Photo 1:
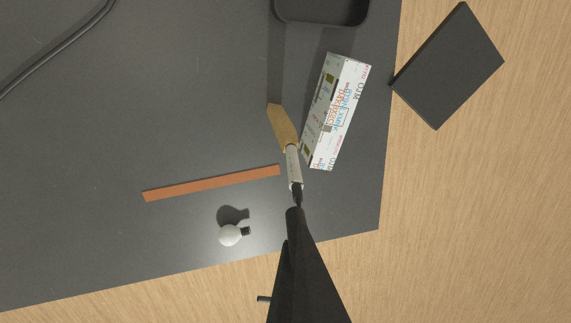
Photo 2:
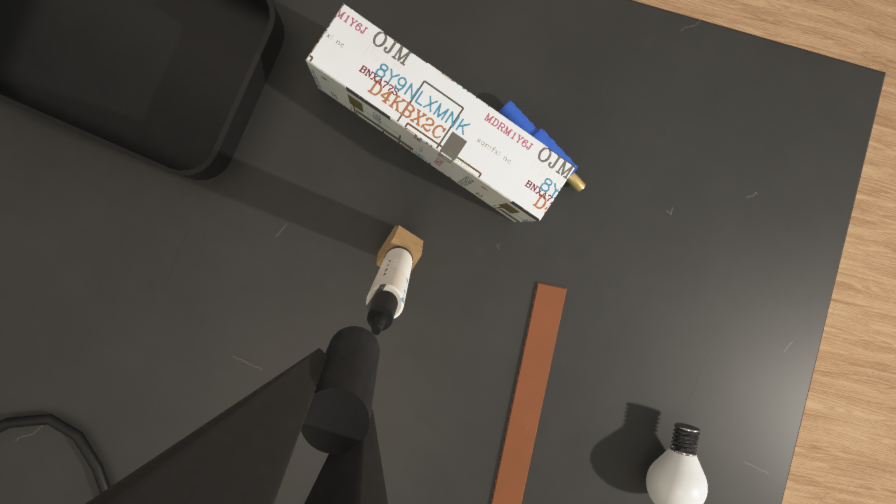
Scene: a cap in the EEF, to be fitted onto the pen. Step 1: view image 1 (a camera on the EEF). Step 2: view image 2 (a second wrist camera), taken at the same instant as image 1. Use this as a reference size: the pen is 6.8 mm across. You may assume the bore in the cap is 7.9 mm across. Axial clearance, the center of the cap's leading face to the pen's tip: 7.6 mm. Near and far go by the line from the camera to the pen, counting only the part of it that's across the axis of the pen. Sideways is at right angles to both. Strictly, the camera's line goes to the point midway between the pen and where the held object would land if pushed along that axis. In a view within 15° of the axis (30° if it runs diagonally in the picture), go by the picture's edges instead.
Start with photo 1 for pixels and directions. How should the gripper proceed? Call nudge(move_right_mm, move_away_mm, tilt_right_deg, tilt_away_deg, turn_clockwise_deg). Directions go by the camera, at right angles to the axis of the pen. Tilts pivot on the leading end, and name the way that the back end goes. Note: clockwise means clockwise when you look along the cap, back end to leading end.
nudge(2.9, 3.4, -1, -2, 0)
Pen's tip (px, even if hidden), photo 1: [299, 209]
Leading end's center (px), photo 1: [294, 213]
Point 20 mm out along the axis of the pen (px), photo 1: [302, 233]
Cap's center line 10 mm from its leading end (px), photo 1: [296, 226]
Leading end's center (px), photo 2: [354, 350]
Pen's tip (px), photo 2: [376, 330]
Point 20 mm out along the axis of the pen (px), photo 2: [366, 360]
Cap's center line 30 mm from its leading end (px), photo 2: [338, 405]
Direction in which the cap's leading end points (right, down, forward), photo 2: [-0.06, -0.15, 0.99]
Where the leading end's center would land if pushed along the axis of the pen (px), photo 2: [358, 339]
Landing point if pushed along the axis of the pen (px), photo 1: [294, 205]

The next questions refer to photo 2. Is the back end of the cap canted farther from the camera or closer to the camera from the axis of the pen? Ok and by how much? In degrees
Closer, 2°

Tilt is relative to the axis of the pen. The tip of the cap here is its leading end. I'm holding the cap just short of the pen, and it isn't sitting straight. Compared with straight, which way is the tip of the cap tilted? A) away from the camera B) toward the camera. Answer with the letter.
A
